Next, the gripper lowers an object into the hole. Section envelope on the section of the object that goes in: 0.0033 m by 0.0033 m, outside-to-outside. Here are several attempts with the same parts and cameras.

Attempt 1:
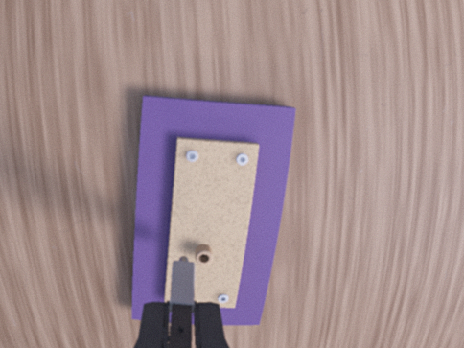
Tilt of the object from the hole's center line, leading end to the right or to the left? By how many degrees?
Right, 1°
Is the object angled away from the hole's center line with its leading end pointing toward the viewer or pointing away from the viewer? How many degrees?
Toward, 2°
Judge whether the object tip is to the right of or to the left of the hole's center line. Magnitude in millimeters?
Left, 7.2 mm
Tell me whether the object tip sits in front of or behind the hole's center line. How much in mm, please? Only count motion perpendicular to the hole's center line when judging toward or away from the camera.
In front, 0.3 mm
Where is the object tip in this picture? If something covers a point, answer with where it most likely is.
(183,259)

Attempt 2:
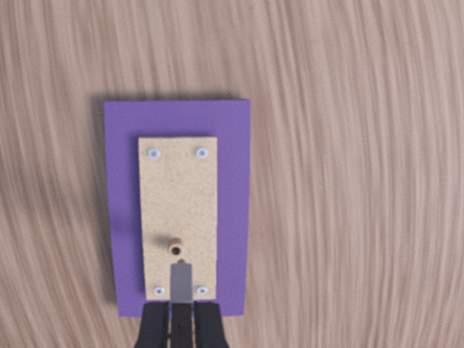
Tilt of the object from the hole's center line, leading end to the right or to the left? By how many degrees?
0°
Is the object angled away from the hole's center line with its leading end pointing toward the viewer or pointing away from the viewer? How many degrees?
0°
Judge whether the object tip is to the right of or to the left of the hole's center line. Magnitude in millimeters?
Right, 2.1 mm
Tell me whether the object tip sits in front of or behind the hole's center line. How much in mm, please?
Behind, 1.6 mm
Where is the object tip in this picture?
(181,262)

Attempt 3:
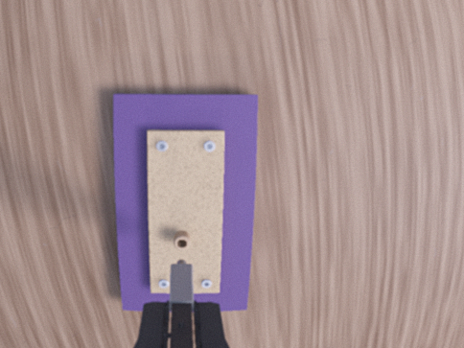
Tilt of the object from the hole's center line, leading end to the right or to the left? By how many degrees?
0°
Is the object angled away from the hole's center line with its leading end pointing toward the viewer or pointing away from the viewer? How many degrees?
0°
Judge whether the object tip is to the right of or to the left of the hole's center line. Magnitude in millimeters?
Left, 0.2 mm
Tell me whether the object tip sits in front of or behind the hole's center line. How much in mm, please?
Behind, 4.0 mm
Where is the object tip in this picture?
(181,263)

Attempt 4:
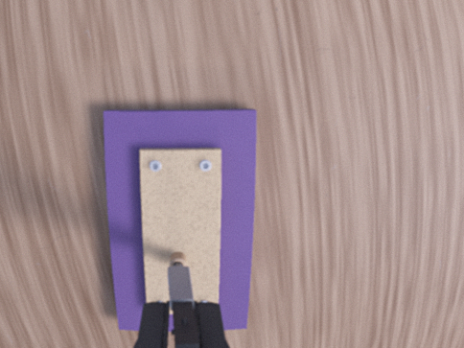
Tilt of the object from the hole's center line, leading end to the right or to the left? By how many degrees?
Left, 3°
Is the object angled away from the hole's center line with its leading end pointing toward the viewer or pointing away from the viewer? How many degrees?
Away, 4°
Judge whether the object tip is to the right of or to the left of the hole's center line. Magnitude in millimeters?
0.0 mm
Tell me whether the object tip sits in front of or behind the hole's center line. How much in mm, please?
Behind, 0.1 mm
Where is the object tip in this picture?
(177,266)

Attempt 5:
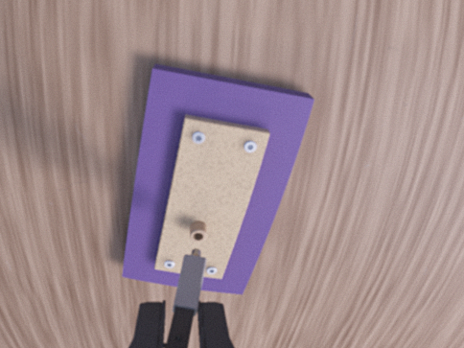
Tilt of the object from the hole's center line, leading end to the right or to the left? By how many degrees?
Right, 6°
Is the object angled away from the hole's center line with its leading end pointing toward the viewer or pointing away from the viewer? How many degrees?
Away, 1°
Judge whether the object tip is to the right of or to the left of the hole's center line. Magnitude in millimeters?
Left, 0.5 mm
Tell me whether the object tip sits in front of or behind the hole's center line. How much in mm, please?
Behind, 1.5 mm
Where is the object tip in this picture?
(196,251)

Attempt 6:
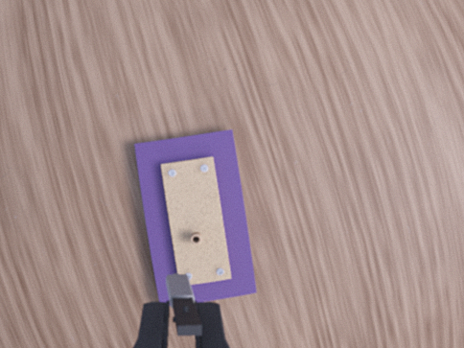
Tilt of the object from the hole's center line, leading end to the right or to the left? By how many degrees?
Left, 6°
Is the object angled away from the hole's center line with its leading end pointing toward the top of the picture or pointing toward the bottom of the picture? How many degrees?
Down, 3°
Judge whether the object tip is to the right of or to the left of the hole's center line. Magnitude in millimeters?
Left, 7.3 mm
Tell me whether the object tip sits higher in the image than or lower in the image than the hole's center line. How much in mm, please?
Lower, 1.2 mm
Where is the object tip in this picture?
(176,277)

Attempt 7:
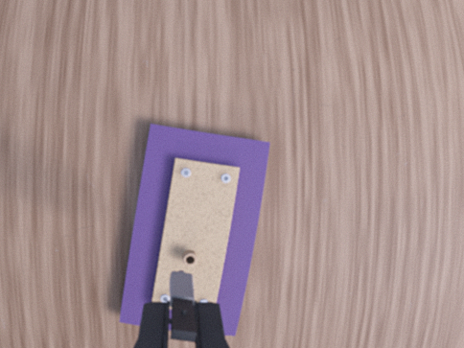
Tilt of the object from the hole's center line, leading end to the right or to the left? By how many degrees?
Right, 1°
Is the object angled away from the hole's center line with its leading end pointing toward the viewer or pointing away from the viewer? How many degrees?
0°
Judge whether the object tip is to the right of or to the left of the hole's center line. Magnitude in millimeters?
Left, 4.3 mm
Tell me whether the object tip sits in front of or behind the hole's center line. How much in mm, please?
In front, 1.5 mm
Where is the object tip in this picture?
(180,274)

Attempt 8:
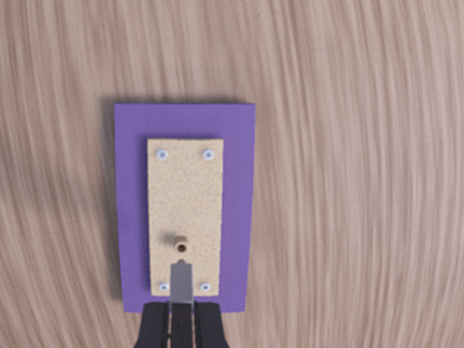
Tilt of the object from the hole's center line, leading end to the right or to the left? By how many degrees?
0°
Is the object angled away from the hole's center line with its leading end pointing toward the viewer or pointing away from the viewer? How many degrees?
0°
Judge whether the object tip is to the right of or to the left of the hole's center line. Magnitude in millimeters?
0.0 mm
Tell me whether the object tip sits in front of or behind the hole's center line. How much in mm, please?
0.0 mm
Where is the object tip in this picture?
(181,262)
